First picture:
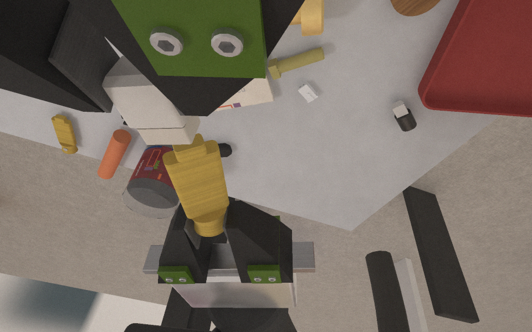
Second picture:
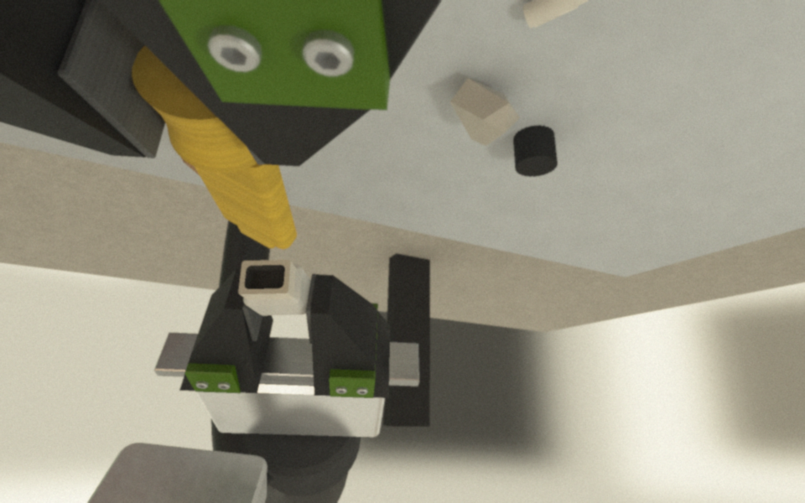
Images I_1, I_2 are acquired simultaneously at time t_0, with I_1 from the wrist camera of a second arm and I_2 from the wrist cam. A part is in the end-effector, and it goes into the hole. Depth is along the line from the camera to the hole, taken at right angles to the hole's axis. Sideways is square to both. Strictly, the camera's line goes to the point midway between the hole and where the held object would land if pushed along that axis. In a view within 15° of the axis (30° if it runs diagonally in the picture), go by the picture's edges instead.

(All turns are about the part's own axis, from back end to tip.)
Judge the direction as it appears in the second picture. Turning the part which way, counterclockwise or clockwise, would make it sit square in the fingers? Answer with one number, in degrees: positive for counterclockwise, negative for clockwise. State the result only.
+23.9
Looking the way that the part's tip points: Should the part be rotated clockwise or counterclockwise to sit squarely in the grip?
Counterclockwise
